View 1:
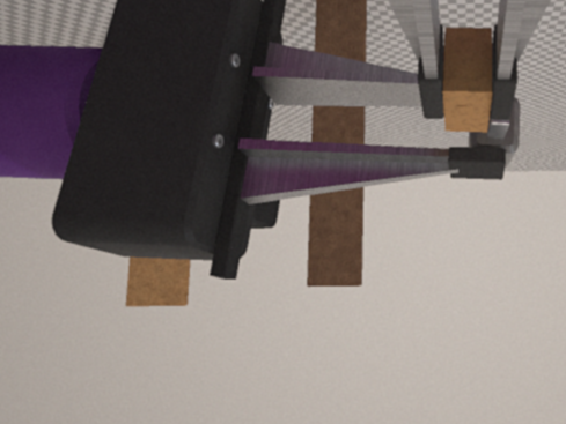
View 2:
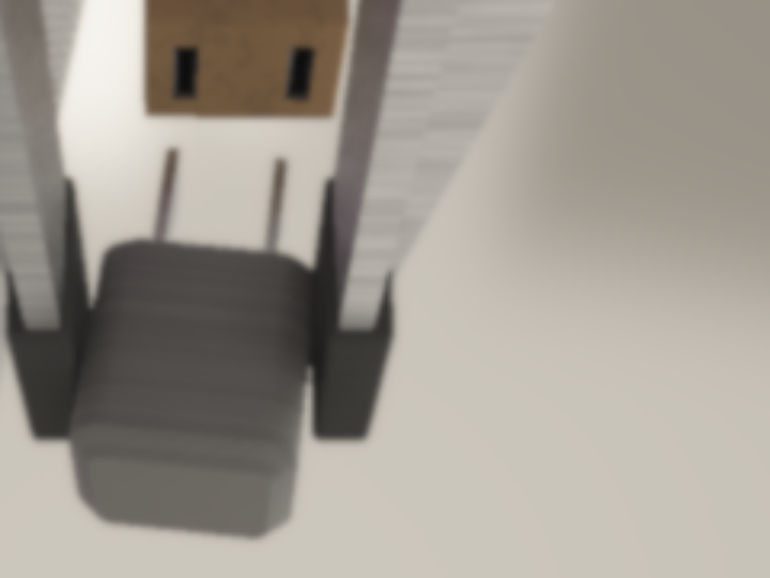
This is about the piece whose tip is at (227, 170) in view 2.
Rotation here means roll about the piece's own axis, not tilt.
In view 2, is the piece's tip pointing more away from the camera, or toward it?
away
